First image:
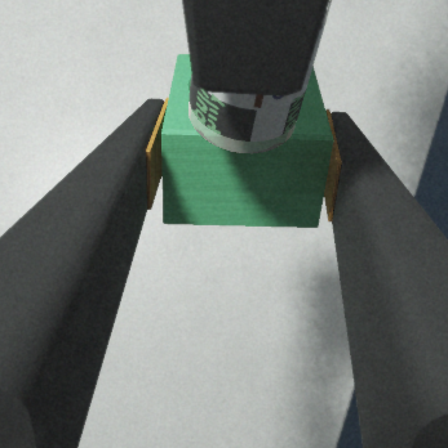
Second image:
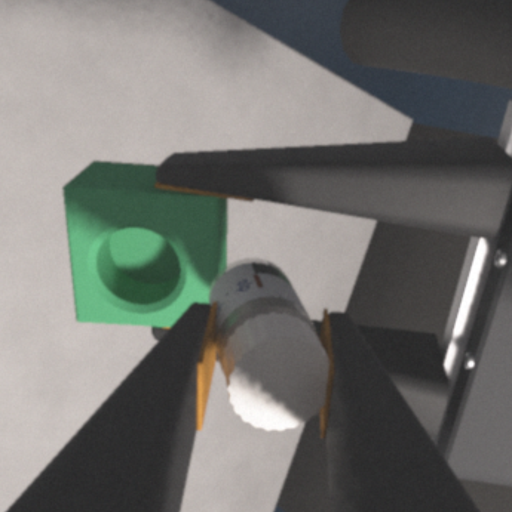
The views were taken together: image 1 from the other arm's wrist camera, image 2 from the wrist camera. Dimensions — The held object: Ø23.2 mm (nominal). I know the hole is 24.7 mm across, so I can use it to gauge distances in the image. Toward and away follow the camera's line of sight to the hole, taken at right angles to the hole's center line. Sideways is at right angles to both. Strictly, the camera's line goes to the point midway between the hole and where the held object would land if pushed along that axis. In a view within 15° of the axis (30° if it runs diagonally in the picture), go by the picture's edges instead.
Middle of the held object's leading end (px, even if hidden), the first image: [241, 119]
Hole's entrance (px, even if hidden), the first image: [239, 86]
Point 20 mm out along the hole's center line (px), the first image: [243, 20]
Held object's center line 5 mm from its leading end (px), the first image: [244, 102]
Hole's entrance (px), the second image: [137, 270]
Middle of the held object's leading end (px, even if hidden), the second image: [249, 295]
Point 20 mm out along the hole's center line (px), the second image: [119, 301]
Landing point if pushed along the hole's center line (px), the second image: [252, 278]
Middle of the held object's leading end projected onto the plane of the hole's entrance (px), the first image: [238, 159]
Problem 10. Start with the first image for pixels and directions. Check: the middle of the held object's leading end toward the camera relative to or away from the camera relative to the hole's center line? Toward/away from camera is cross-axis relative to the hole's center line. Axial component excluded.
Toward
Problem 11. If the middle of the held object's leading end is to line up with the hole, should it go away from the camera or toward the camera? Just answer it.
Away
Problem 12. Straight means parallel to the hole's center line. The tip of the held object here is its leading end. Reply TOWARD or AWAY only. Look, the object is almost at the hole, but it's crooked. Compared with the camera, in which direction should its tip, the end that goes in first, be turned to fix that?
TOWARD
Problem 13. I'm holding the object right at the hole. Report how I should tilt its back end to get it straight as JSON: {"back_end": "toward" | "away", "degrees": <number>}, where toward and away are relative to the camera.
{"back_end": "away", "degrees": 11}
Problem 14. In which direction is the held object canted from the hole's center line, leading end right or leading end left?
Left
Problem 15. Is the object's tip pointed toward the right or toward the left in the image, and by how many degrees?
Toward the left, 5°
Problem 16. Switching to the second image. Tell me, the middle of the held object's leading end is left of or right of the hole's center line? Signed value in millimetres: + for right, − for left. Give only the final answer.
32.1
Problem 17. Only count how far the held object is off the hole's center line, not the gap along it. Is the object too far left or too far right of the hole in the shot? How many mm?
Right, 32.1 mm
